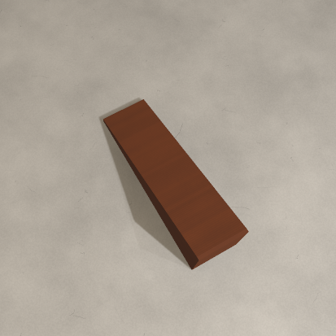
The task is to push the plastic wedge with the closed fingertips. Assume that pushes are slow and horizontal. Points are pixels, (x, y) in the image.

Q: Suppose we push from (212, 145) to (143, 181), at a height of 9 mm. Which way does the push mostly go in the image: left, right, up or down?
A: left

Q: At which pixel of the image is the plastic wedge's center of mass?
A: (180, 194)

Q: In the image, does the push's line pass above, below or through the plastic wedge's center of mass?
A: Above it

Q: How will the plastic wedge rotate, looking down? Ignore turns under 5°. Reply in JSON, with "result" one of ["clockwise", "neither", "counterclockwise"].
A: {"result": "counterclockwise"}
